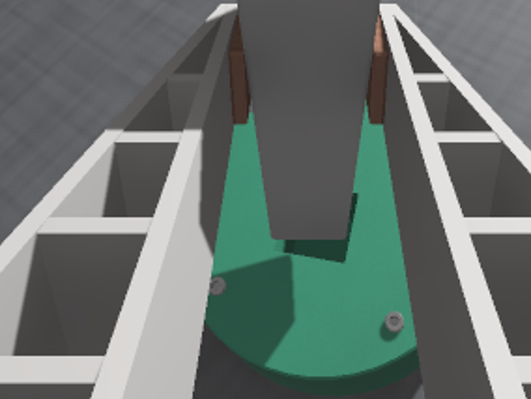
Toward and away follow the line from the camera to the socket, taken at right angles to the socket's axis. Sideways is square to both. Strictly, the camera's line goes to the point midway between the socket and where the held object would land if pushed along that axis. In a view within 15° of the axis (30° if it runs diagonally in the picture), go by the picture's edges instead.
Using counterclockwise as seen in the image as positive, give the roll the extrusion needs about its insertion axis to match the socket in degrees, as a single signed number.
-13

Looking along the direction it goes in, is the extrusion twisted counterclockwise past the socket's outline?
Yes.

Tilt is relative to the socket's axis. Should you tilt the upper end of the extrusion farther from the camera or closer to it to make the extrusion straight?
farther

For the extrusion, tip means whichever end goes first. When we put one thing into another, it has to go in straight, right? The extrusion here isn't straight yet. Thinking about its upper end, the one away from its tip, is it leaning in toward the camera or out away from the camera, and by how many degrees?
In toward the camera, 6 degrees.

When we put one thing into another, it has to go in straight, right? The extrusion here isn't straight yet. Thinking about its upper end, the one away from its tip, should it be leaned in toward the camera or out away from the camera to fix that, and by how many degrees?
Out away from the camera, 6 degrees.

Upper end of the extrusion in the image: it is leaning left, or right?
right

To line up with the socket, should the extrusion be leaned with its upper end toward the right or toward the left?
Its upper end should be leaned toward the left.

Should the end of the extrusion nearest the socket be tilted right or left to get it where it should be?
right
